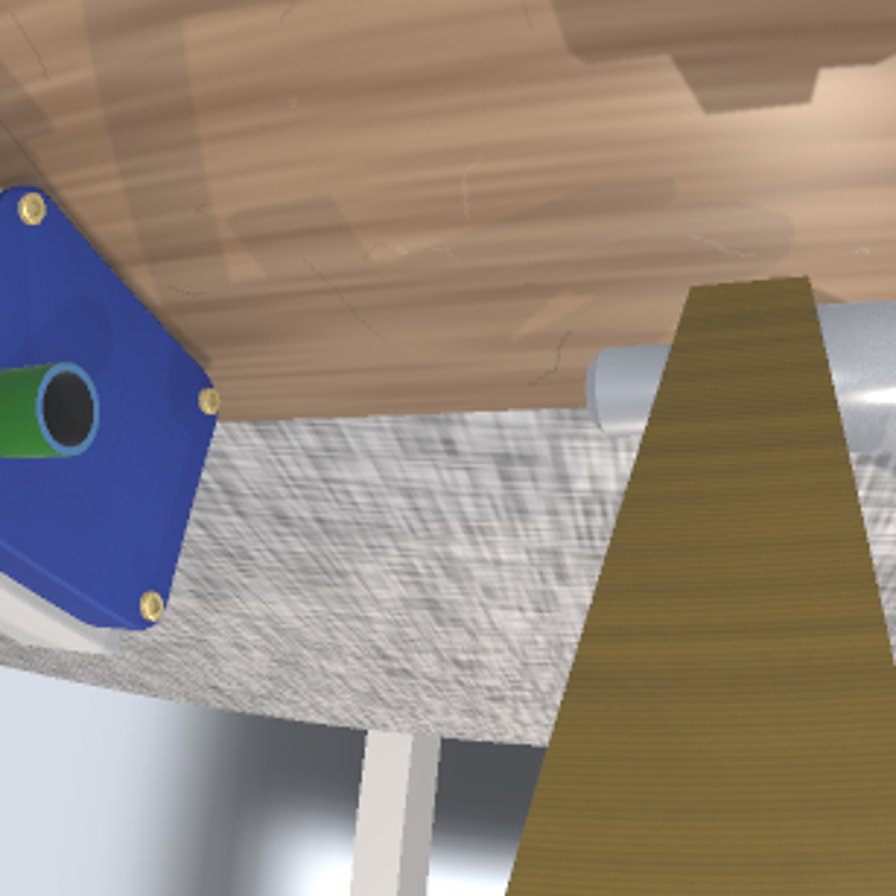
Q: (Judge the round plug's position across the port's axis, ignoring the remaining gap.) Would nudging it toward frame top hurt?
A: No
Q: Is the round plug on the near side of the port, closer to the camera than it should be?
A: No
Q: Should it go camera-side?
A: Yes.
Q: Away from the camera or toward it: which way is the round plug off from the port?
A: away
